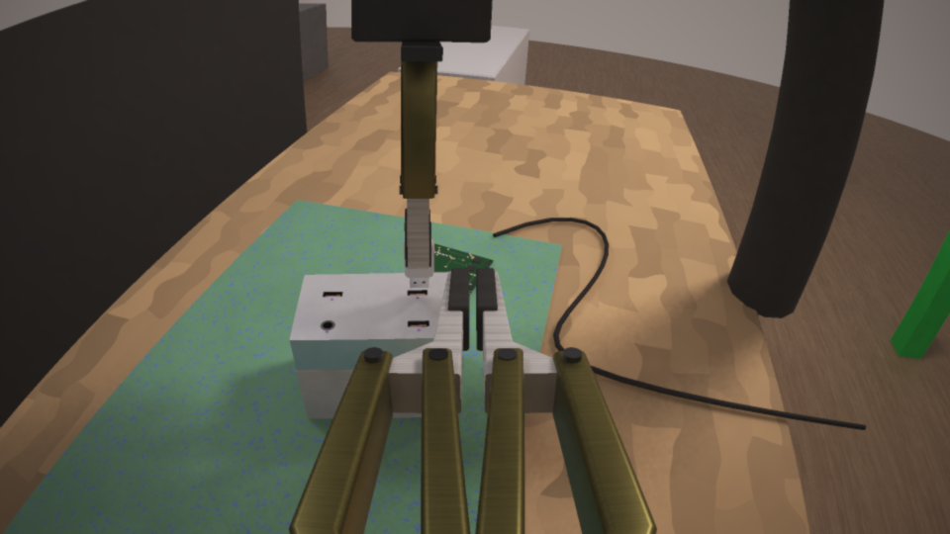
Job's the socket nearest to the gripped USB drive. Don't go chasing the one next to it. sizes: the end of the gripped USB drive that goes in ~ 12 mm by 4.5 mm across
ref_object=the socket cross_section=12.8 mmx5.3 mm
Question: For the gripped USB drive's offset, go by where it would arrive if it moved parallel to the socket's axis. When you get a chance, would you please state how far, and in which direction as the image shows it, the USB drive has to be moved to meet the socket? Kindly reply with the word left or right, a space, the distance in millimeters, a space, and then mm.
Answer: left 1.4 mm
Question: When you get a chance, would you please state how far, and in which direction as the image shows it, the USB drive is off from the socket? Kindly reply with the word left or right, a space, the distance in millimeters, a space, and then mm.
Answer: right 1.4 mm
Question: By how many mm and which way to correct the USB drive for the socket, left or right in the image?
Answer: 1.4 mm left
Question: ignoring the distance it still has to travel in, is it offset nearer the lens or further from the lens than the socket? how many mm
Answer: nearer the lens, 1.6 mm
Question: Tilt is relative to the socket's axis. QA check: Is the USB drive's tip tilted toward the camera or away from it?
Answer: The tip is tilted 15.7° away from the camera.
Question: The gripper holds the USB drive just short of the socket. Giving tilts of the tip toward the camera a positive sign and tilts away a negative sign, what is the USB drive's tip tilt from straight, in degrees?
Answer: -15.7°
